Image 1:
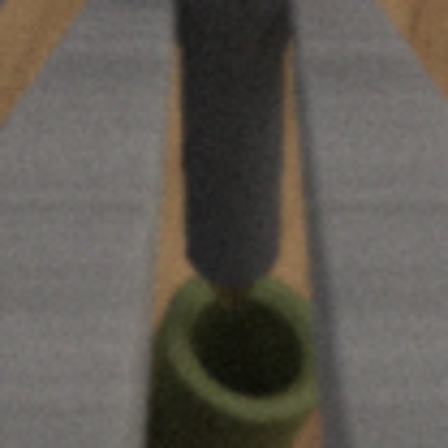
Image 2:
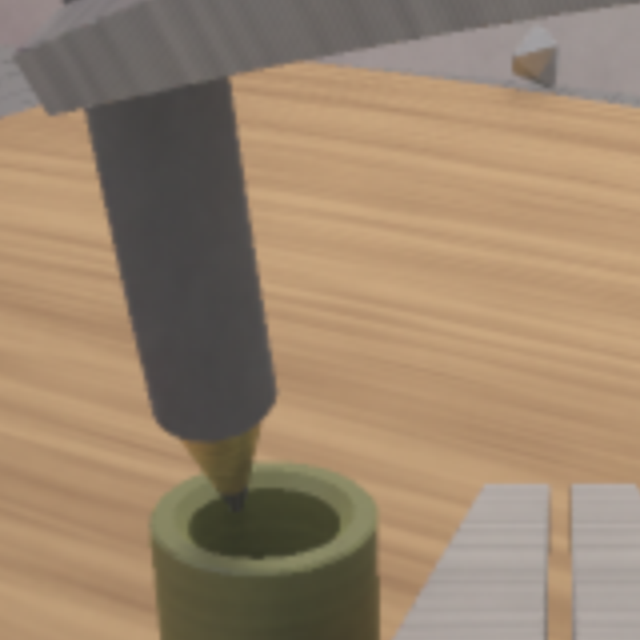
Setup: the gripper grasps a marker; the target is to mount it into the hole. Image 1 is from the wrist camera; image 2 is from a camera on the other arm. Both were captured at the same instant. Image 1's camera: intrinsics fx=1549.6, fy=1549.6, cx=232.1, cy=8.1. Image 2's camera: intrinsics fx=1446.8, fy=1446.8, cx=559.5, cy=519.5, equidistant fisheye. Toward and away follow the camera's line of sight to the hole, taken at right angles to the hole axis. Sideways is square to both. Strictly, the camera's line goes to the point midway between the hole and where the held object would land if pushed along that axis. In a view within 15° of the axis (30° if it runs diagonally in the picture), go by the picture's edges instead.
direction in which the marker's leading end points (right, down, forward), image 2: [-0.01, 0.69, 0.72]
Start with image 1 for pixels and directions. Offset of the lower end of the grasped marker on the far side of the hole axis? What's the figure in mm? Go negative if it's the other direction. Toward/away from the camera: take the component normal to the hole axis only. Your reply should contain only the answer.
0.3
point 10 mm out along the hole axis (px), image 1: [273, 296]
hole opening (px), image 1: [250, 339]
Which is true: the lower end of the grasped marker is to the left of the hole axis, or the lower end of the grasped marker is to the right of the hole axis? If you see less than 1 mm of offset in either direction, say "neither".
left
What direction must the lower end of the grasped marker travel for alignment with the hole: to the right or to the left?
right
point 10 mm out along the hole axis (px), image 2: [260, 426]
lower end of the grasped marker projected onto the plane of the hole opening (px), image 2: [238, 524]
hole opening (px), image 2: [263, 512]
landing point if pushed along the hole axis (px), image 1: [228, 325]
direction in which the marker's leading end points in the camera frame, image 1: [0.00, 0.73, 0.69]
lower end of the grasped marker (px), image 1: [232, 317]
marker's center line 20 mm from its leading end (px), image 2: [206, 358]
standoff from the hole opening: 1.9 mm
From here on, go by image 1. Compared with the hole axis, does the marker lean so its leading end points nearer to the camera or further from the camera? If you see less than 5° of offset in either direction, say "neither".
further
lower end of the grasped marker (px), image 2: [237, 507]
